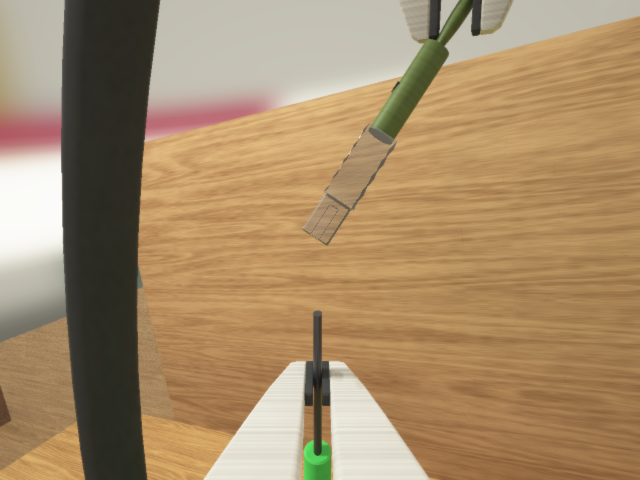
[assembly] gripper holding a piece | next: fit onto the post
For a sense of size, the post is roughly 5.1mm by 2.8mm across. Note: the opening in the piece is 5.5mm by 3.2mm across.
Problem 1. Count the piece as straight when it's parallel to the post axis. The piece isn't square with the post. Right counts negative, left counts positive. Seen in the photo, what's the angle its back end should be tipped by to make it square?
33°
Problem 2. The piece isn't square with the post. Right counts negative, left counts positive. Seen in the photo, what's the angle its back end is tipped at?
-33°
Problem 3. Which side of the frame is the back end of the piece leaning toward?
Right
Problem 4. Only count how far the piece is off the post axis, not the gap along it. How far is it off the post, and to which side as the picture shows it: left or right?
0.9 mm to the left
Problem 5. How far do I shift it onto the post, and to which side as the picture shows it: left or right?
0.9 mm to the right
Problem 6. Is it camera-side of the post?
No.
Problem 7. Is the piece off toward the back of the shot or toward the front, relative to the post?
Toward the back
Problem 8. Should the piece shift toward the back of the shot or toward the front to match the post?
Toward the front
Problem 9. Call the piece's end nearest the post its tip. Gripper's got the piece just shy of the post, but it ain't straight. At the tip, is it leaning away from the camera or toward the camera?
Toward
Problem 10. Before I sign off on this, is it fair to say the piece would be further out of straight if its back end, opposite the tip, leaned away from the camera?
Yes
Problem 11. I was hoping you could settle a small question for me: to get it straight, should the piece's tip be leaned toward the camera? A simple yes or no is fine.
No
